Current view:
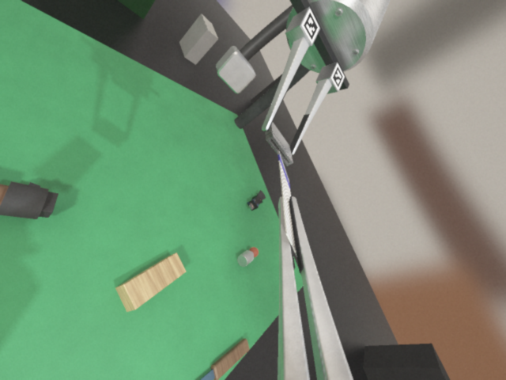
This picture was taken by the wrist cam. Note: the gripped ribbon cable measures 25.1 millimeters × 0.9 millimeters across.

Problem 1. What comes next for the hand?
Swing the gripped ribbon cable's back end 2° away from the camera, pivoting on its leading end. Twist it 15° counterclockwise, as seen from its back end. Shift the gripped ribbon cable 0.7 mm left and 4.8 mm away from the camera. Then push it straight in.
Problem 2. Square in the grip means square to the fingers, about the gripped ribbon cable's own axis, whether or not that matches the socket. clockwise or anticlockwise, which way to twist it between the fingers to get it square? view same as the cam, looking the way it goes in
clockwise
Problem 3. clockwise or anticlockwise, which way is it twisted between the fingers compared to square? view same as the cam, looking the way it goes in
anticlockwise
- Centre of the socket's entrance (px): (280, 152)
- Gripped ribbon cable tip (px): (283, 166)
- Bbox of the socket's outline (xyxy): [269, 139, 289, 163]
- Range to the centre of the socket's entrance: 15.1 cm
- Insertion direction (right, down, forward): [0.00, -0.73, 0.68]
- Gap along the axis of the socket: 20.9 mm
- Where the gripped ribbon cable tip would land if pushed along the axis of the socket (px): (280, 146)
